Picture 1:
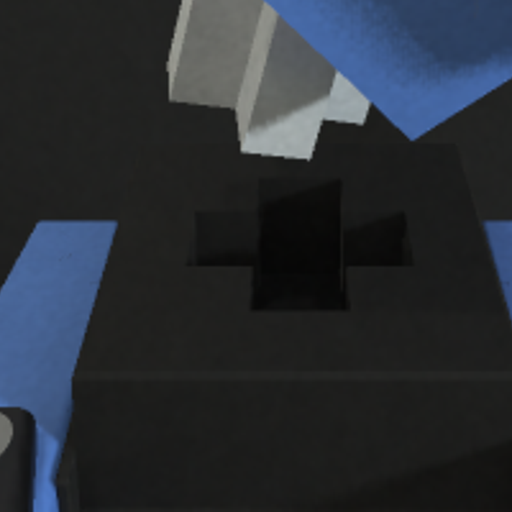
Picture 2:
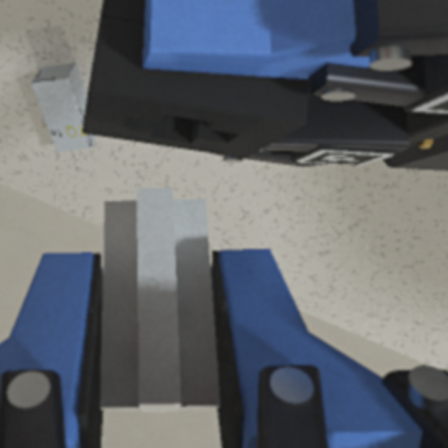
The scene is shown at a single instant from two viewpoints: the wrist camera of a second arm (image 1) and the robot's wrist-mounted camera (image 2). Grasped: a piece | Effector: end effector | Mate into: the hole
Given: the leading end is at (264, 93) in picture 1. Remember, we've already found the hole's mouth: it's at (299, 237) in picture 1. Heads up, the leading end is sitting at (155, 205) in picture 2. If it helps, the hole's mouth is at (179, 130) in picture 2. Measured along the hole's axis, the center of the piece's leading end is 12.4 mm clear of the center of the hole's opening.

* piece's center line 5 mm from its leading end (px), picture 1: (278, 42)
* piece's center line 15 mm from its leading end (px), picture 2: (157, 301)
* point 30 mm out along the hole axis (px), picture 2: (157, 323)
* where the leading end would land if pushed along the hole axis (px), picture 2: (164, 131)
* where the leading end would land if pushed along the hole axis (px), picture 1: (266, 222)
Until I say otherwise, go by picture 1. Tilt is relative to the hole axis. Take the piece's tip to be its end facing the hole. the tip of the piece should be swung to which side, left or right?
right
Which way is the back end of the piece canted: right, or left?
It's canted right.
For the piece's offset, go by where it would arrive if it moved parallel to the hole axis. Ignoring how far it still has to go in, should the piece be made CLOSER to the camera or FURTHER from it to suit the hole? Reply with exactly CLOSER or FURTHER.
CLOSER
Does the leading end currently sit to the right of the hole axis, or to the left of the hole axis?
left
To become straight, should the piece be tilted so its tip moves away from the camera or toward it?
It should be tilted so its tip moves toward the camera.
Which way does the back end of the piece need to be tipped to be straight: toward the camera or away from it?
The back end needs to be tipped away from the camera.
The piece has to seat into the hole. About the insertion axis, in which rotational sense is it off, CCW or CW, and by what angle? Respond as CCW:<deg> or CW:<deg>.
CCW:9
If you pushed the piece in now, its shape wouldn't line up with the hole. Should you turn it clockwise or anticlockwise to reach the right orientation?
Turn it clockwise.
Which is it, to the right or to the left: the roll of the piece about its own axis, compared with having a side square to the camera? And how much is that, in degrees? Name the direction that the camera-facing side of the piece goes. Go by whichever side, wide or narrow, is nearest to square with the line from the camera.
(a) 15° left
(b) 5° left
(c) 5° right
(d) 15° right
d
